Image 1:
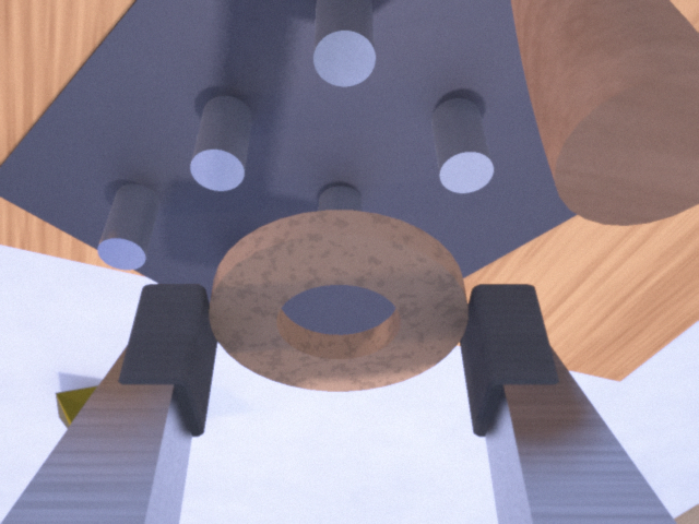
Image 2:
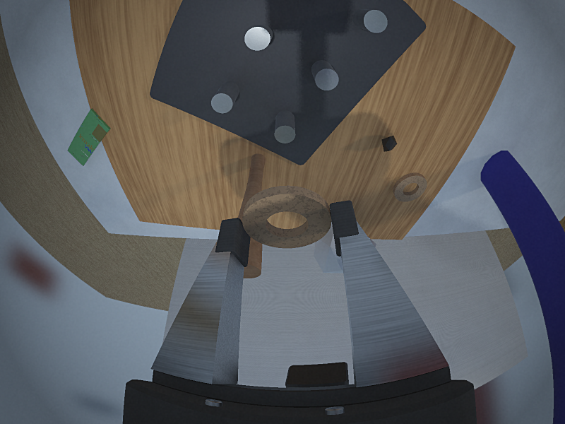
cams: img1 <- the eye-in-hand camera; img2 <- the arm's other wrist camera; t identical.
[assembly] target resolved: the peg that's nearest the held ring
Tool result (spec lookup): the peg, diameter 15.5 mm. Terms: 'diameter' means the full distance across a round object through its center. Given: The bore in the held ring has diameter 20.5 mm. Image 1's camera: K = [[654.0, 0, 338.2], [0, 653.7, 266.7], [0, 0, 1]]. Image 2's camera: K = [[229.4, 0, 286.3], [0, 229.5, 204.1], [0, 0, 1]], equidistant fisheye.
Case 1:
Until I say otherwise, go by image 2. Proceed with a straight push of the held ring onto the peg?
Yes. It's lined up and straight, so guide it straight on.

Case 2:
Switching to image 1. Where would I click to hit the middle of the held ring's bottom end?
[338, 299]

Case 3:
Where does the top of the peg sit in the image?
[344, 59]

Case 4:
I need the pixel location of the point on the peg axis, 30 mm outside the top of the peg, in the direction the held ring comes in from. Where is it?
[345, 132]

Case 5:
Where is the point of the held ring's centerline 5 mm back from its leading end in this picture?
[338, 323]

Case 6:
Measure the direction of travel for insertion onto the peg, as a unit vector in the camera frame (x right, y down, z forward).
[0.00, -0.75, 0.67]

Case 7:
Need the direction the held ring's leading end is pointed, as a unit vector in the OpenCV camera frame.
[0.00, -0.75, 0.67]

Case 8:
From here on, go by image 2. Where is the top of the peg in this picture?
[284, 134]

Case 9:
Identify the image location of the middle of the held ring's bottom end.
[286, 216]

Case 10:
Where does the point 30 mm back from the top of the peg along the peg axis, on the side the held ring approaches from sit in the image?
[284, 158]

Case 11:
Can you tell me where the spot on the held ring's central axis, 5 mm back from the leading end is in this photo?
[286, 224]

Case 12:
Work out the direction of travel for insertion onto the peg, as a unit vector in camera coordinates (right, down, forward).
[0.00, -0.75, 0.67]

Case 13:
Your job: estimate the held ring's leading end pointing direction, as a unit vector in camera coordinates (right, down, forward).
[0.00, -0.75, 0.67]

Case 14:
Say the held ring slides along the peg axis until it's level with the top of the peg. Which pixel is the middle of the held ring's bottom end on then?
[286, 134]

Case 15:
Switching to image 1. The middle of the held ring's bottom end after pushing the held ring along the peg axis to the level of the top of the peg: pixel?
[338, 58]
